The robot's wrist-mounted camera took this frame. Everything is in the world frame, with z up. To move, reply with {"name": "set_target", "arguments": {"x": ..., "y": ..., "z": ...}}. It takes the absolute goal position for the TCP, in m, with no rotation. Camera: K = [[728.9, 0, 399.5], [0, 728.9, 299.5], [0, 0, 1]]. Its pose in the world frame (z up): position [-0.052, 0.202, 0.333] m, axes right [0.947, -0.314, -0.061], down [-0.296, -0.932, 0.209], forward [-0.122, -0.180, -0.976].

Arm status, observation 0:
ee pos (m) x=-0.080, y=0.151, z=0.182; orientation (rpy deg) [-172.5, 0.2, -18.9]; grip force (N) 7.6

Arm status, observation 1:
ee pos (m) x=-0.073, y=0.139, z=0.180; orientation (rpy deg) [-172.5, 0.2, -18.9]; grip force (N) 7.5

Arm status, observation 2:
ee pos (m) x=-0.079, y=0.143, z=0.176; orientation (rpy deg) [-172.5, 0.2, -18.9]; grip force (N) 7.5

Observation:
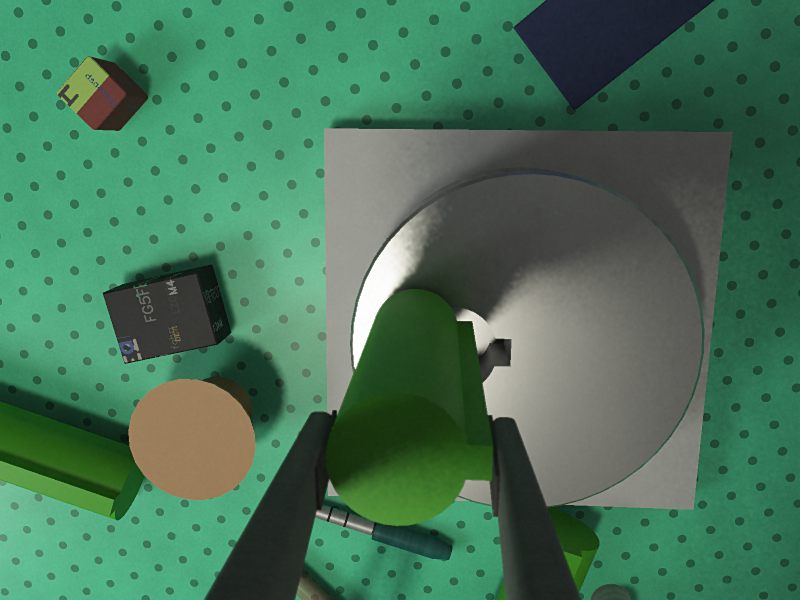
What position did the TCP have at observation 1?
x=-0.073, y=0.139, z=0.180
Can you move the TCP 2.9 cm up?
{"name": "set_target", "arguments": {"x": -0.079, "y": 0.143, "z": 0.205}}
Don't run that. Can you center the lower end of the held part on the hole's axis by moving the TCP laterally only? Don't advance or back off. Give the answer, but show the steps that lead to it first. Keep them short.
Now at x=-0.079, y=0.143, z=0.176
Move by x=0.010, y=-0.012, z=0.000
x: -0.079 + 0.010 = -0.069
y: 0.143 - 0.012 = 0.131
z: 0.176 + 0.000 = 0.176
Answer: {"name": "set_target", "arguments": {"x": -0.069, "y": 0.131, "z": 0.176}}
